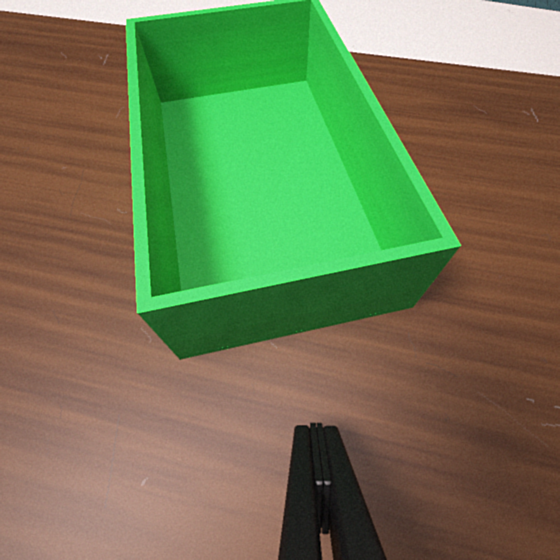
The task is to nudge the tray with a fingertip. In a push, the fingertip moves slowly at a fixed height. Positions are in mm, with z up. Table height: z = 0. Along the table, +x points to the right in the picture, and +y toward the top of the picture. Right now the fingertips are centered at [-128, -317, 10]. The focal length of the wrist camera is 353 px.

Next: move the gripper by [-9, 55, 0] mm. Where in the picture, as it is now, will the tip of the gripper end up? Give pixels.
[286, 292]

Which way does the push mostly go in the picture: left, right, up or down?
up

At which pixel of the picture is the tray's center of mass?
[258, 162]

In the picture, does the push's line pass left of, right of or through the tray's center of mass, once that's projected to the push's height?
Through it

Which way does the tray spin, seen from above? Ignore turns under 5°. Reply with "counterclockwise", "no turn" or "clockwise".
no turn
